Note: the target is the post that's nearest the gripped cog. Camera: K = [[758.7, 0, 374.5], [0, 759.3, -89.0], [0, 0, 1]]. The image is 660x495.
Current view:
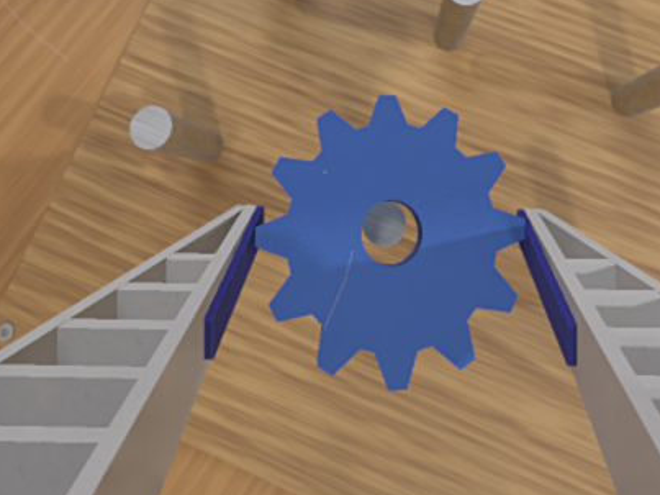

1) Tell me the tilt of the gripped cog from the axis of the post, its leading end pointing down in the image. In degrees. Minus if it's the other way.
1
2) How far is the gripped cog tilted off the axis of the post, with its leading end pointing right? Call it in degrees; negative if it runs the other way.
-4
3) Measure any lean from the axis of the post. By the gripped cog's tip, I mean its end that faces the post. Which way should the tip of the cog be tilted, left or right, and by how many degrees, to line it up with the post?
Right, 4 degrees
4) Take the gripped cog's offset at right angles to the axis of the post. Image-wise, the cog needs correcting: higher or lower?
Higher
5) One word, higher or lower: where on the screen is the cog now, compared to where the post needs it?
lower
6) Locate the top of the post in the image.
(383, 222)
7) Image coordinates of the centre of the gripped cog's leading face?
(388, 232)
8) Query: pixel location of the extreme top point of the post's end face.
(383, 199)
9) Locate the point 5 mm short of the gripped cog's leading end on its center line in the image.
(390, 232)
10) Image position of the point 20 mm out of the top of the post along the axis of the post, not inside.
(383, 224)
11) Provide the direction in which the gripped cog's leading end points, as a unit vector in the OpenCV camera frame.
[-0.06, 0.38, 0.92]
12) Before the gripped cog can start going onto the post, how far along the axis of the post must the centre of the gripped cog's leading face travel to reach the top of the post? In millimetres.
Hard to tell when looking along the axis: probably 18 to 37 mm. A side view would settle it.
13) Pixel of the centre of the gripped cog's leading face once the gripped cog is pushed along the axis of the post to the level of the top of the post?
(388, 228)
